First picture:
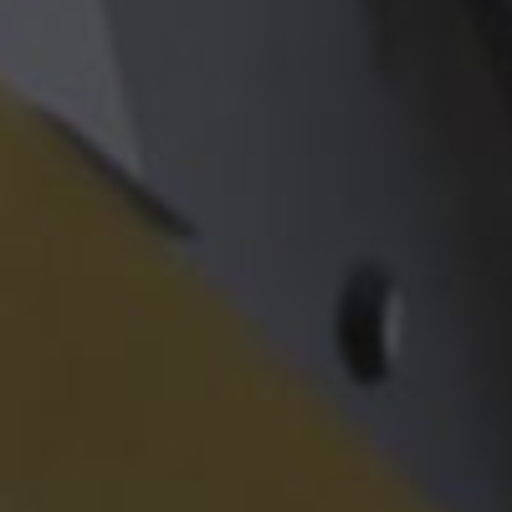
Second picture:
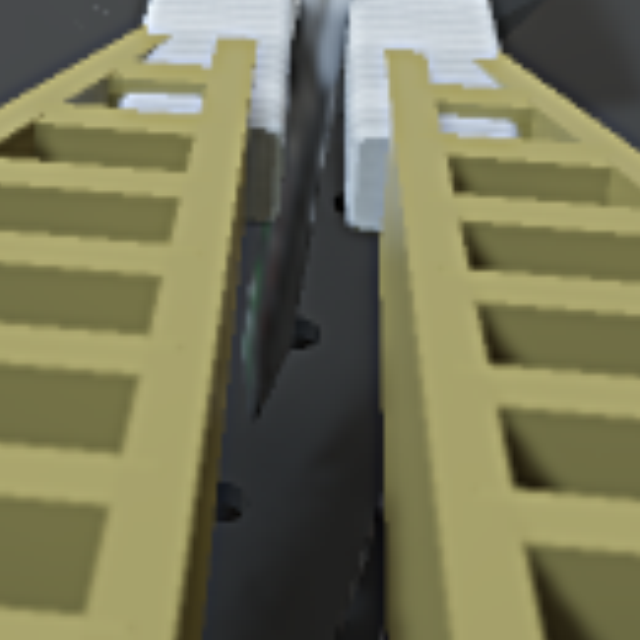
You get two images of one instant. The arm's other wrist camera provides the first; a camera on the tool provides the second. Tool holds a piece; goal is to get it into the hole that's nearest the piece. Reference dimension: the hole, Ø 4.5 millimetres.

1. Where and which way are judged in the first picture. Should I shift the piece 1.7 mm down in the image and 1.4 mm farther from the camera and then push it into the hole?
No. Tilt the piece's back end 14 degrees down in the image and 8 degrees closer to the camera, pivoting on its tip. Then make that move, and slide it straight in.
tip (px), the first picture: (194, 239)
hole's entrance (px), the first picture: (367, 322)
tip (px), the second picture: (252, 419)
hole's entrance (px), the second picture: (218, 501)
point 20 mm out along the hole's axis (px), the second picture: (230, 275)
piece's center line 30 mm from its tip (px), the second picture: (321, 29)
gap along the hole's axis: 7.7 mm
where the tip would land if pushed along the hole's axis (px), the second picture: (246, 504)
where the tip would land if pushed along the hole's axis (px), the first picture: (389, 277)
